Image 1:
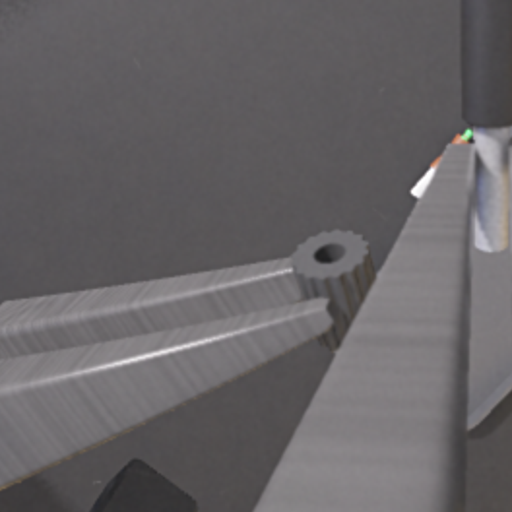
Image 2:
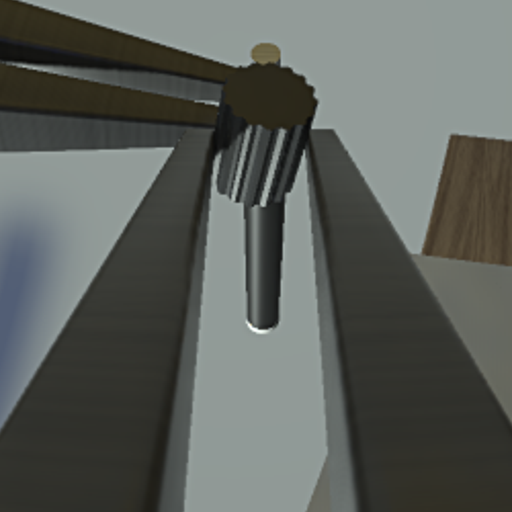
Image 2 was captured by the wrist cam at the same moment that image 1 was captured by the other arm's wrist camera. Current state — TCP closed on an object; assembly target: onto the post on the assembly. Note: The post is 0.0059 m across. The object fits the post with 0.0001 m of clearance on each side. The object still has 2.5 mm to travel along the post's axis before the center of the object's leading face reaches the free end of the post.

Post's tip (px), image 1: [491, 243]
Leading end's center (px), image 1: [329, 253]
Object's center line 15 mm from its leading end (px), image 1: [346, 313]
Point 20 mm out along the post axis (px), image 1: [491, 334]
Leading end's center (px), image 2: [251, 172]
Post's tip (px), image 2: [265, 53]
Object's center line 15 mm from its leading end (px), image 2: [266, 111]
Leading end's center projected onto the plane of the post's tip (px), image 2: [251, 180]
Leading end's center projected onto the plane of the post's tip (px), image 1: [328, 241]
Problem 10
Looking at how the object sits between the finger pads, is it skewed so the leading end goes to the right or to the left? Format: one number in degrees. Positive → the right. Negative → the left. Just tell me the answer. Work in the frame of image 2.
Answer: -9
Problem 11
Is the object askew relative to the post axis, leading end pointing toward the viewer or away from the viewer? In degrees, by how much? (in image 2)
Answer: Toward, 6°
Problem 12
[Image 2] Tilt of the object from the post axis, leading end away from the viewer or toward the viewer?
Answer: Toward
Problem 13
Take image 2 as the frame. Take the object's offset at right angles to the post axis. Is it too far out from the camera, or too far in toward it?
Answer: Too far in toward the camera, 29.5 mm.
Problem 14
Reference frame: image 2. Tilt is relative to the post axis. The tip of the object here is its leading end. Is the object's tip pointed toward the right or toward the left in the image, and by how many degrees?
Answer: Toward the left, 9°
